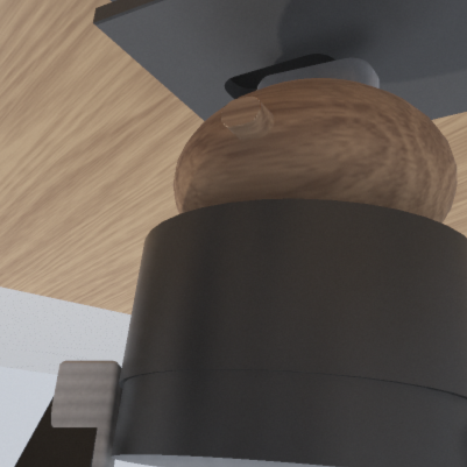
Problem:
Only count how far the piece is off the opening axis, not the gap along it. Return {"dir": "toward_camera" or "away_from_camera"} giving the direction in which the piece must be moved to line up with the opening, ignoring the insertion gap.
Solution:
{"dir": "away_from_camera"}
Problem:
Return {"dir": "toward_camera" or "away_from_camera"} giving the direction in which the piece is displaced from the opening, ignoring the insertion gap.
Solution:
{"dir": "toward_camera"}
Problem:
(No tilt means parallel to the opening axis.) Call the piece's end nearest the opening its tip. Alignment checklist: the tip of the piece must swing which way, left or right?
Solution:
left
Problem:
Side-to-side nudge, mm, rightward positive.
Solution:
-7 mm
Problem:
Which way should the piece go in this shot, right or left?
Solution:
It should go left.
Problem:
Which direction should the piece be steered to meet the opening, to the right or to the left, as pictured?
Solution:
It should be steered to the left.
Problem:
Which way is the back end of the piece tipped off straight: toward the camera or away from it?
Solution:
The back end is tipped away from the camera.
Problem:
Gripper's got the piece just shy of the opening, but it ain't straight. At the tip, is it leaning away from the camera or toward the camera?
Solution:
Toward
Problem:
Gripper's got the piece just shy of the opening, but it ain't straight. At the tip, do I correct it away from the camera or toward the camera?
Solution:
Away
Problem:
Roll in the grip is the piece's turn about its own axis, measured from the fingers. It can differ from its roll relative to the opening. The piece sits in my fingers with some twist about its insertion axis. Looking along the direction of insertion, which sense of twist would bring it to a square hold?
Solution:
Clockwise
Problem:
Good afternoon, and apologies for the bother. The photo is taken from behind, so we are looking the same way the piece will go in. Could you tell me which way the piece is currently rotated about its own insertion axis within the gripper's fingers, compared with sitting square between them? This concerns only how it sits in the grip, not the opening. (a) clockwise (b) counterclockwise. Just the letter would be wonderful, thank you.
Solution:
b
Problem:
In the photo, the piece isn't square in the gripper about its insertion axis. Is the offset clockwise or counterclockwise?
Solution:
Counterclockwise
